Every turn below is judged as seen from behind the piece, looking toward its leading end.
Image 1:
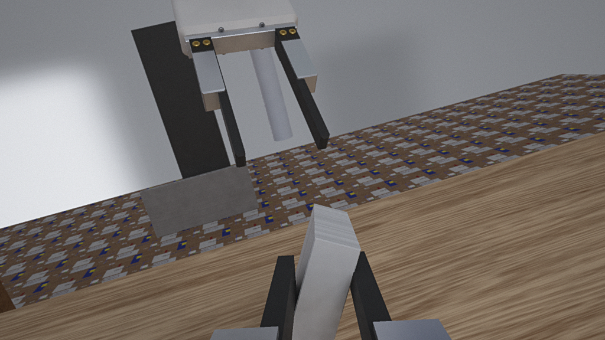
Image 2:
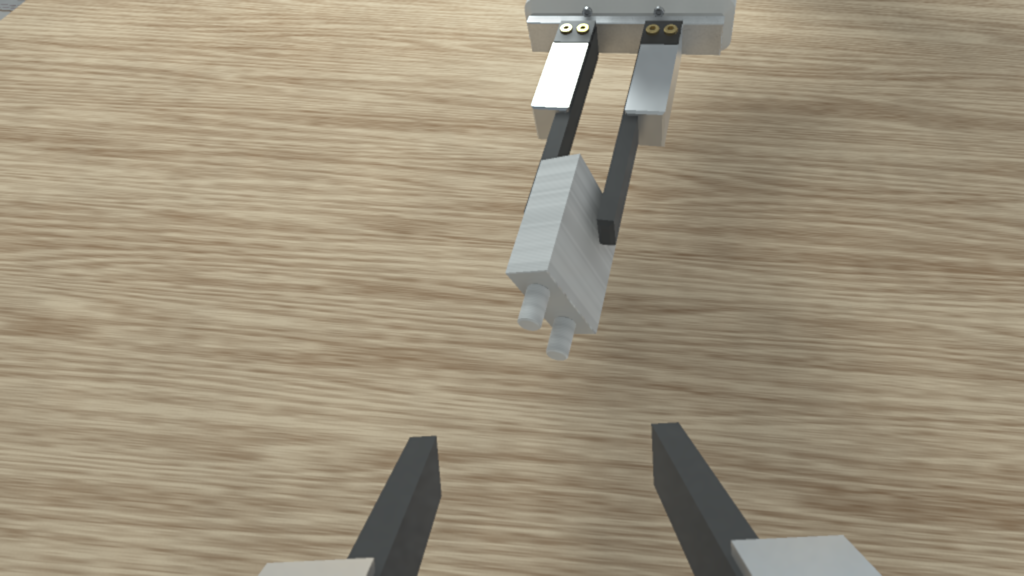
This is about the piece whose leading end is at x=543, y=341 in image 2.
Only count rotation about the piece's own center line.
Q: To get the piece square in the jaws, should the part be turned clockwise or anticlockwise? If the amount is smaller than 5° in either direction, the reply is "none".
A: anticlockwise
